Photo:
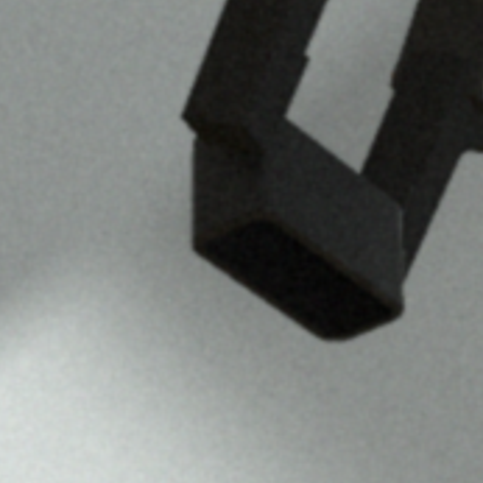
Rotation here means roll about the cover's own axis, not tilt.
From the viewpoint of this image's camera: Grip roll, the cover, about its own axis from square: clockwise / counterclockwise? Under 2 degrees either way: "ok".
counterclockwise
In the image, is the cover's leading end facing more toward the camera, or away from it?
toward
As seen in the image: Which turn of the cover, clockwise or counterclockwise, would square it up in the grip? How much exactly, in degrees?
12 degrees clockwise
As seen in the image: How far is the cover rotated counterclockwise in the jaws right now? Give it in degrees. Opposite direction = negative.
12
